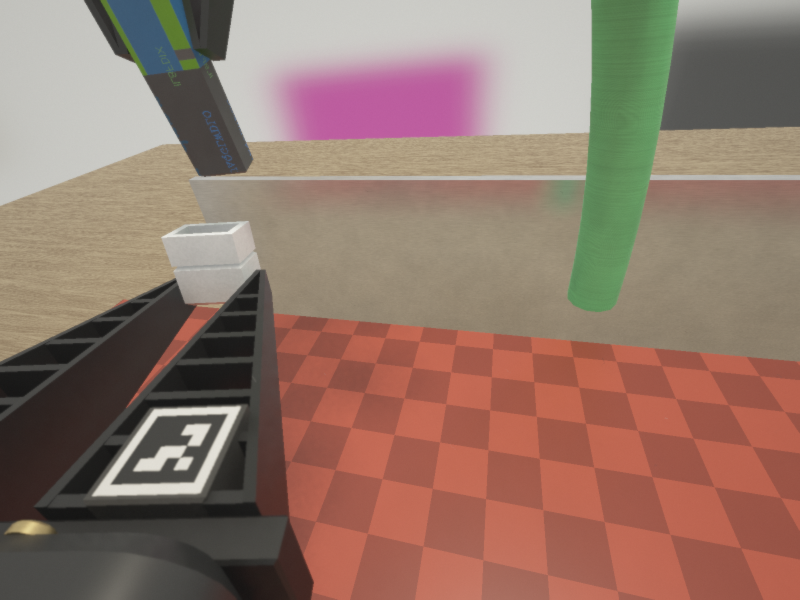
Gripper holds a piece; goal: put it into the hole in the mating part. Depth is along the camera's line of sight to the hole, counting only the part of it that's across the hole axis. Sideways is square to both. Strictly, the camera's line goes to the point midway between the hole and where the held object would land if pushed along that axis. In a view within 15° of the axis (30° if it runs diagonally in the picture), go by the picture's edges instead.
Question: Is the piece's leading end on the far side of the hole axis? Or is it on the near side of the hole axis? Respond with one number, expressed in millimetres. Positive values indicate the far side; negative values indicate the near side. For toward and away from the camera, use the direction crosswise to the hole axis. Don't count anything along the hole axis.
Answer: 0
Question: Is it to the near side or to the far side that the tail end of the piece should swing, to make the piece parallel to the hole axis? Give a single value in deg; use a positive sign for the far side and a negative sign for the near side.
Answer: 17
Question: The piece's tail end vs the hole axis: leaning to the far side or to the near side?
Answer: near side
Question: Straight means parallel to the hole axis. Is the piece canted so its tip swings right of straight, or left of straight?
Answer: Right
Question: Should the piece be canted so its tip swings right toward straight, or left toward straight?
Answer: Left
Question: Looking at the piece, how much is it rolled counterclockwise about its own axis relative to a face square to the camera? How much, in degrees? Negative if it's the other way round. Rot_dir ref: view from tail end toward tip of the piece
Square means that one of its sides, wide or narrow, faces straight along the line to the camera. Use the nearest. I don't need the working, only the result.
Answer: -30
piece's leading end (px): [228, 170]
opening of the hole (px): [207, 228]
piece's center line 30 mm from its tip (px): [172, 57]
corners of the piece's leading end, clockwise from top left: [210, 168], [250, 164], [245, 172], [204, 176]
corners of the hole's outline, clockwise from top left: [172, 234], [188, 226], [239, 223], [227, 231]
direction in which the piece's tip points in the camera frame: [0.12, 0.67, 0.73]
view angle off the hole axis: 77°
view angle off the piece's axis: 67°
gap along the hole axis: 16 mm
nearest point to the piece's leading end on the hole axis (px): [190, 174]
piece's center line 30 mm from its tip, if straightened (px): [198, 53]
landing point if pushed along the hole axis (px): [241, 223]
